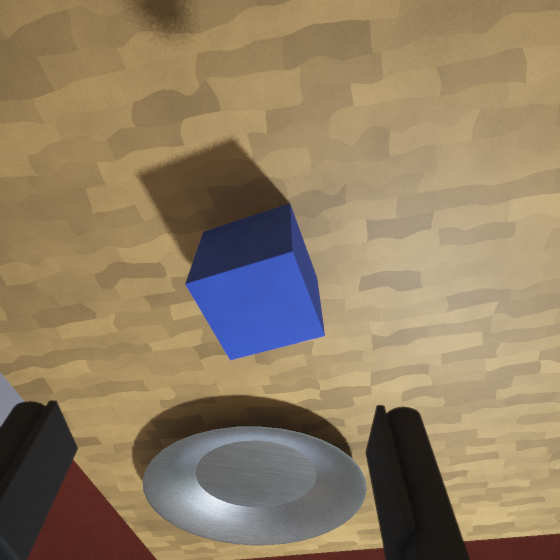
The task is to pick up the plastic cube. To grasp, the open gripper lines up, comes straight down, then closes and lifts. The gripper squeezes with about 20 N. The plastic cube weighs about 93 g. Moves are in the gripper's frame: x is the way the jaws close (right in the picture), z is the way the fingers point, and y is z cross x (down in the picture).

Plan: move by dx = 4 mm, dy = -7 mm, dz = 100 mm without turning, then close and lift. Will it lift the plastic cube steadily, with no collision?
No

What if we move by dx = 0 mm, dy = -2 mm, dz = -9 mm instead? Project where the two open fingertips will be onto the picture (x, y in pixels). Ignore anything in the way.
(49, 454) and (378, 458)

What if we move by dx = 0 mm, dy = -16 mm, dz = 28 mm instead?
(95, 305) and (360, 309)

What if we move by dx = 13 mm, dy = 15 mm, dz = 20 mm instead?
(152, 401) and (393, 404)
